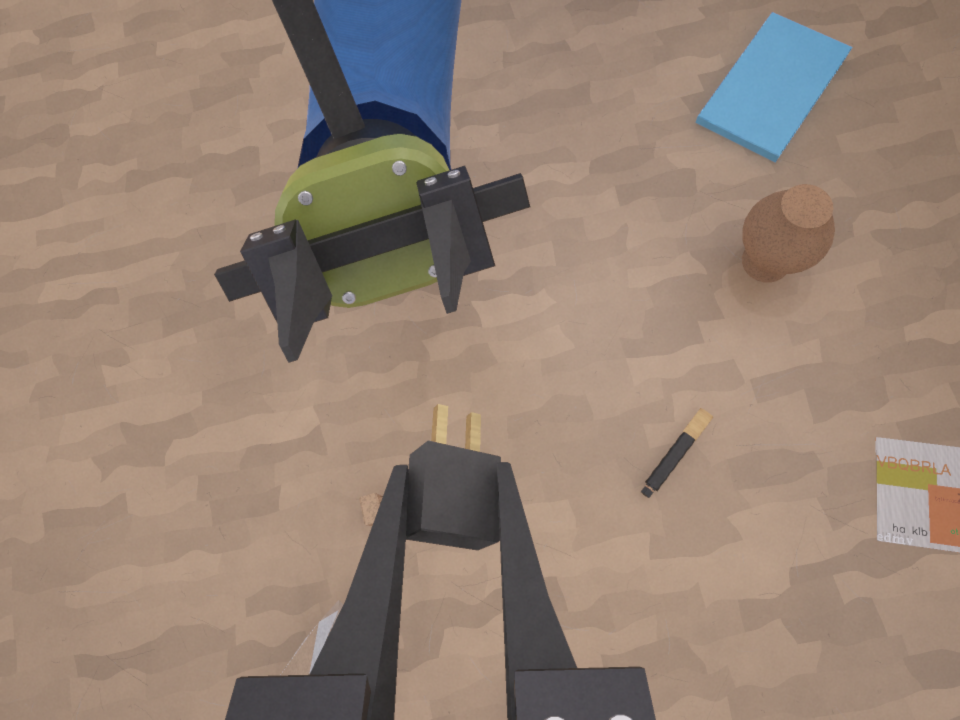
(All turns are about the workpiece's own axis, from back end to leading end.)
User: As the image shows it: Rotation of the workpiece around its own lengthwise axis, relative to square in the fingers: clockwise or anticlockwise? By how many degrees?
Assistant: Clockwise, 29.1°
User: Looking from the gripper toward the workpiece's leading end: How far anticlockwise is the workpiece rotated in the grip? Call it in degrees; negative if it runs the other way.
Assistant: -29.1
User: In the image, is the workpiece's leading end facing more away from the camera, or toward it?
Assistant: Away
